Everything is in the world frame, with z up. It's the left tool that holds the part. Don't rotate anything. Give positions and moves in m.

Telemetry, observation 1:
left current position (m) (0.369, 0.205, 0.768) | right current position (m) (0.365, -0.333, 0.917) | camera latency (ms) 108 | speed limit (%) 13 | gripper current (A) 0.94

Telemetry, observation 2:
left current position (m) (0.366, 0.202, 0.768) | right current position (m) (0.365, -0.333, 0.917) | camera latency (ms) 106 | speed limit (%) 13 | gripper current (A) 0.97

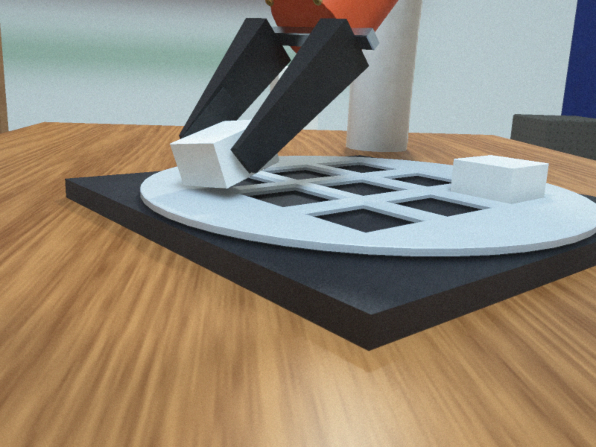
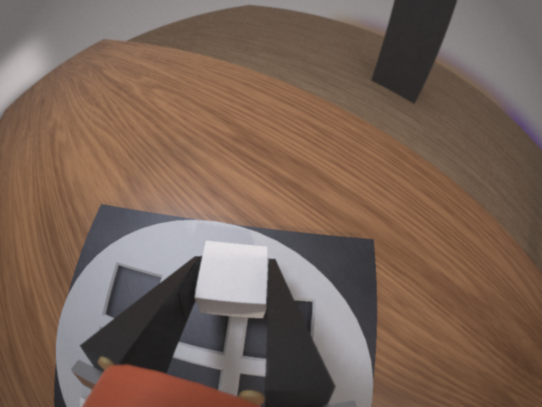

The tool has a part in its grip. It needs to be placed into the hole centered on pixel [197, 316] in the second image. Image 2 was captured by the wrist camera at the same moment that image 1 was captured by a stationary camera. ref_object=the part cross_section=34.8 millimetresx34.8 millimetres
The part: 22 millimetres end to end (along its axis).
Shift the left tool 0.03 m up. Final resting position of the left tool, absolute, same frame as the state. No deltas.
(0.366, 0.202, 0.798)
